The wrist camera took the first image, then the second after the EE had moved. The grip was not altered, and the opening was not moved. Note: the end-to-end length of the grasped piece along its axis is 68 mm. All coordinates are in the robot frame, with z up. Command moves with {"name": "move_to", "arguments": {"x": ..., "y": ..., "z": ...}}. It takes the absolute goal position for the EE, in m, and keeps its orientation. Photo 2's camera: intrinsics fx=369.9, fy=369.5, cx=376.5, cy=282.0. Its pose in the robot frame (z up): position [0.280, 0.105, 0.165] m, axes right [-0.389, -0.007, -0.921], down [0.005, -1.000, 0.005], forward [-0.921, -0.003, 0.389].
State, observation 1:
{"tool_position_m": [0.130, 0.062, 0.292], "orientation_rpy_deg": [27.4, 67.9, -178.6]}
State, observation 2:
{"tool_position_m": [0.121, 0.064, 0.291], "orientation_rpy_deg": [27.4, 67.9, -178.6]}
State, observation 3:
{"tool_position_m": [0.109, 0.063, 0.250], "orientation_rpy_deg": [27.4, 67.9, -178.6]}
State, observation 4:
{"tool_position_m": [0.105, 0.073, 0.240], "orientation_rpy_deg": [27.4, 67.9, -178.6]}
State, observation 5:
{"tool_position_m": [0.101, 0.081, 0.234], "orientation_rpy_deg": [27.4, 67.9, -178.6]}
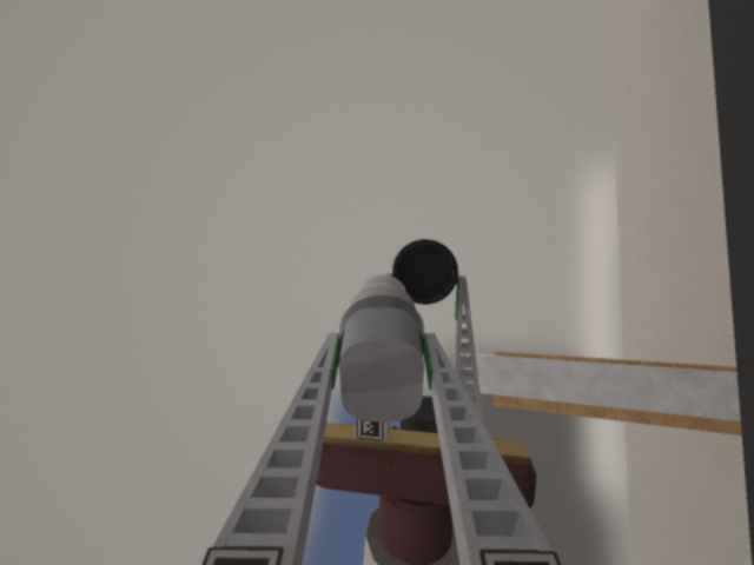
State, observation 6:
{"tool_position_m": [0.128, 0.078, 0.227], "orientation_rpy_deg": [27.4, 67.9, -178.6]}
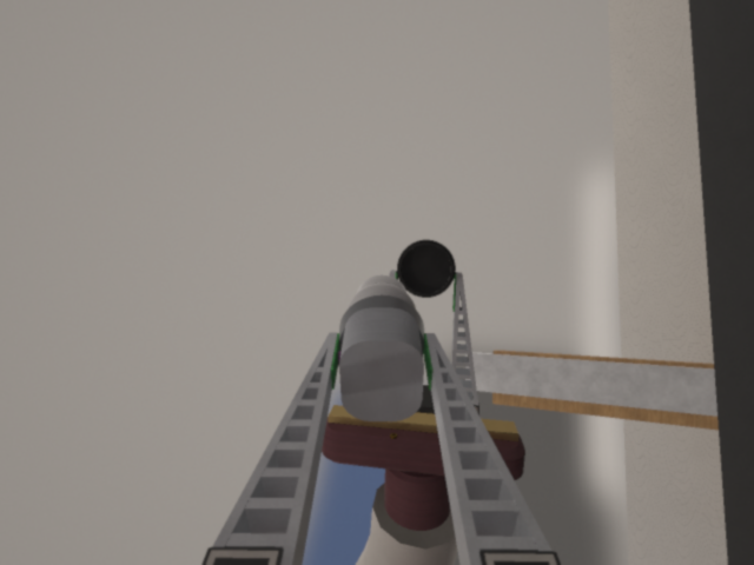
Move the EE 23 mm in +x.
{"name": "move_to", "arguments": {"x": 0.151, "y": 0.078, "z": 0.227}}

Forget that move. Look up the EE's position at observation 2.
[0.121, 0.064, 0.291]
